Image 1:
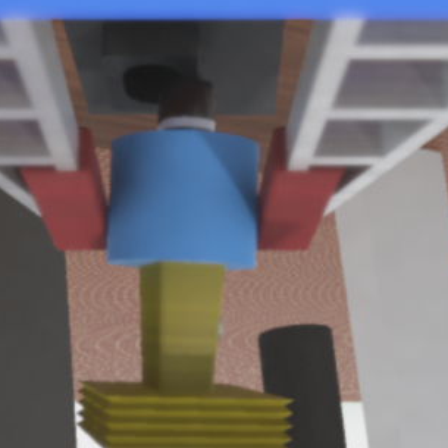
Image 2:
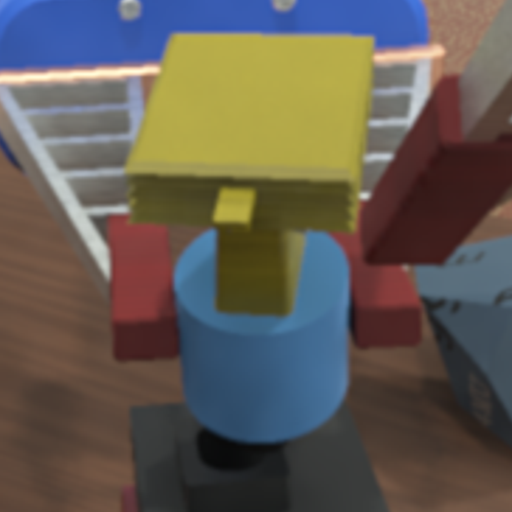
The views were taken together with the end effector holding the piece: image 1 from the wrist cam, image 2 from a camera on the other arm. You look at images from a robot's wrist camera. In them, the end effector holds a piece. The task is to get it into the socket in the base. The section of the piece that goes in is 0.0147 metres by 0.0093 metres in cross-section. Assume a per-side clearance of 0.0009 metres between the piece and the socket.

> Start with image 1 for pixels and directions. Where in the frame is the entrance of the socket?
(153, 85)

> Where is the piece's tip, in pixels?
(187, 86)

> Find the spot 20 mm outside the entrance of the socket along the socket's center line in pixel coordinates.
(150, 185)

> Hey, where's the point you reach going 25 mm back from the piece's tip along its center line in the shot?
(182, 222)

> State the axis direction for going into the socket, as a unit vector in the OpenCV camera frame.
[0.02, -0.96, 0.27]

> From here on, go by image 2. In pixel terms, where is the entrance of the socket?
(229, 445)

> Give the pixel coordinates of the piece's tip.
(265, 427)

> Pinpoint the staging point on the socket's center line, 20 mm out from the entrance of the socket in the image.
(225, 340)

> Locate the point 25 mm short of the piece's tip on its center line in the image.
(262, 312)

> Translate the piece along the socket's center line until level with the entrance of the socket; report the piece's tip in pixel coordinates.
(266, 435)

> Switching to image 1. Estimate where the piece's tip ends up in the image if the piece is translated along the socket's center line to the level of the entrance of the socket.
(187, 79)

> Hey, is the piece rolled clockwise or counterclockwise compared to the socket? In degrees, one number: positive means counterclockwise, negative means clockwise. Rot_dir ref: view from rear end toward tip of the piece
-15

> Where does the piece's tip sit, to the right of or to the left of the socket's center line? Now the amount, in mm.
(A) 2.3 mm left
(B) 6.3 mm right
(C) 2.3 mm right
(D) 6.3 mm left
B

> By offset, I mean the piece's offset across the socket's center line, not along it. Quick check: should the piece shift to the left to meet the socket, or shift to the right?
It should shift to the left.

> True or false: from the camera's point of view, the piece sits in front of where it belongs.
True

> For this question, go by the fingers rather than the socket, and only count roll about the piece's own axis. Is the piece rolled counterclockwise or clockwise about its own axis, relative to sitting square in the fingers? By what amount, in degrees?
13° clockwise

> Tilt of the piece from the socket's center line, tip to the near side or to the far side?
near side

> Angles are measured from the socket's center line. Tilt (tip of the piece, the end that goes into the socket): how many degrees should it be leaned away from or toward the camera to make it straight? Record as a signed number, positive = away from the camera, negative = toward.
13°

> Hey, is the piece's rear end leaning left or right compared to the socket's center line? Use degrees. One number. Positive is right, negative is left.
-1

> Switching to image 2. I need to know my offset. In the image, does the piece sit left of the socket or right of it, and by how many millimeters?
Right of it, 6.1 mm

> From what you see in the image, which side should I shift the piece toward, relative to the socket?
The left
